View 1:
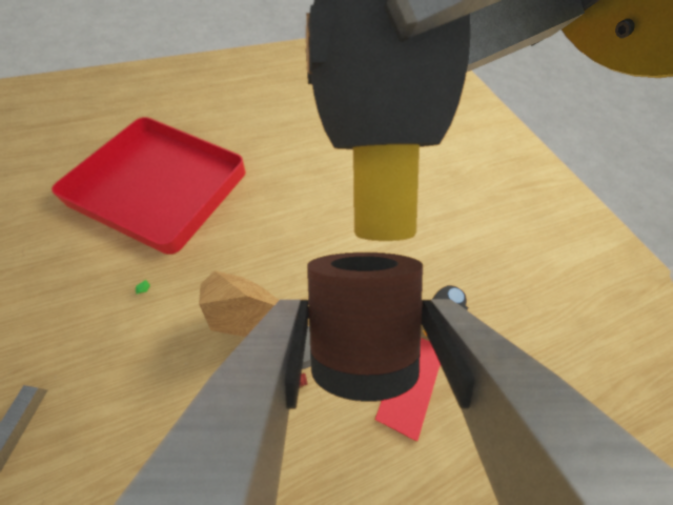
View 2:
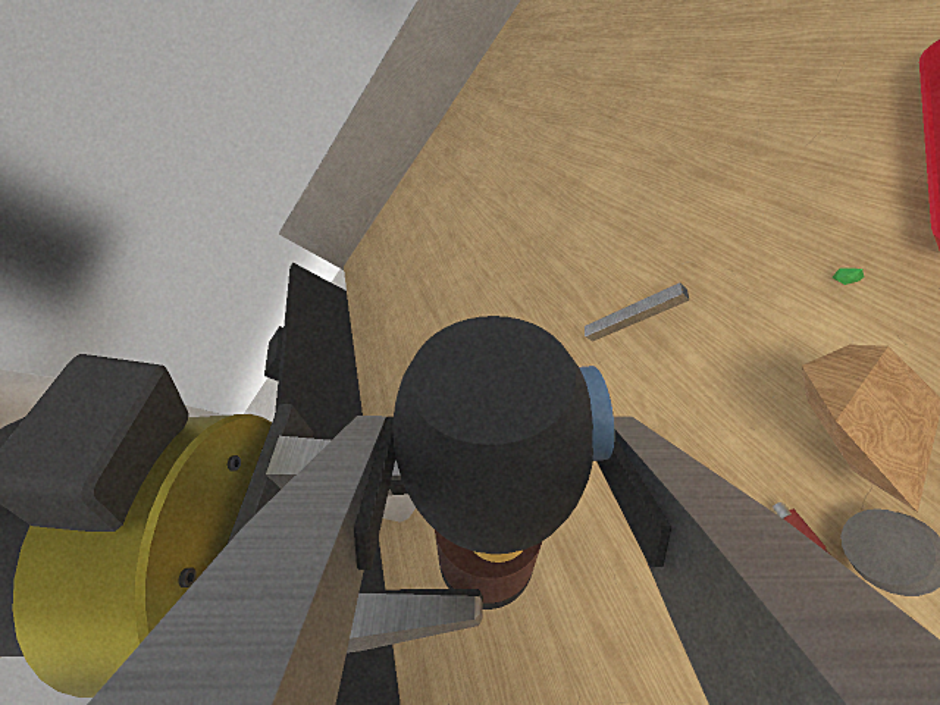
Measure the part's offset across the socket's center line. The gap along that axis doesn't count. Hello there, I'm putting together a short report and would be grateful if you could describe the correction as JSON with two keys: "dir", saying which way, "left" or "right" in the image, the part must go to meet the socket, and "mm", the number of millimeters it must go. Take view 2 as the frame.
{"dir": "left", "mm": 2.5}

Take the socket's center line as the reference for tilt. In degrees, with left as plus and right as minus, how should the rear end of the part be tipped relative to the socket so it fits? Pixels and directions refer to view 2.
-3.6°

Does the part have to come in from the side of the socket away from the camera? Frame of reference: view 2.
No

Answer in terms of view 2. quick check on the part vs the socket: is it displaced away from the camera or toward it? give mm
toward the camera, 5.8 mm
